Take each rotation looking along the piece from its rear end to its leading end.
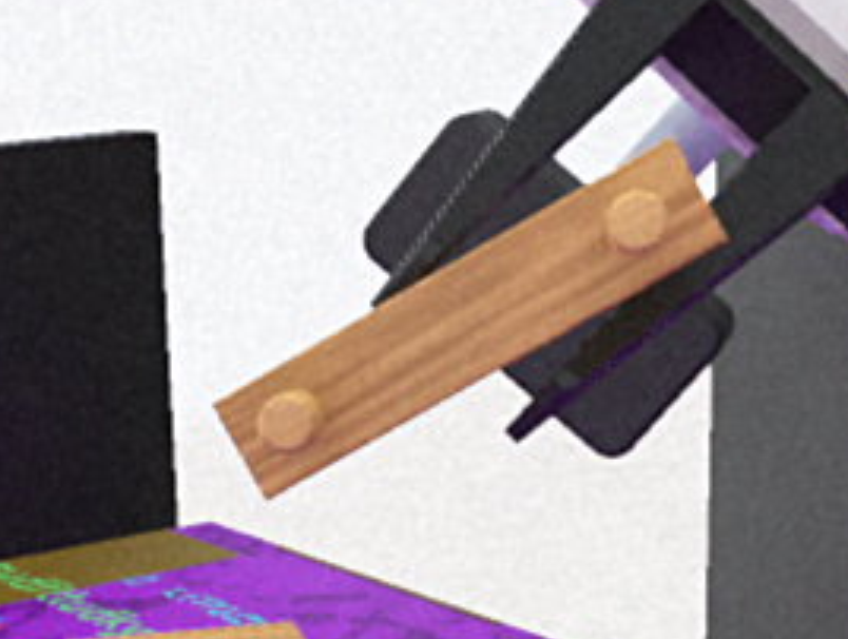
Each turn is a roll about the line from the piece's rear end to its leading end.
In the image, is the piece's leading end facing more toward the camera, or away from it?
Toward

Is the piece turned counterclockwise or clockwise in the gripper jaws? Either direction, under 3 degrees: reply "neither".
Counterclockwise
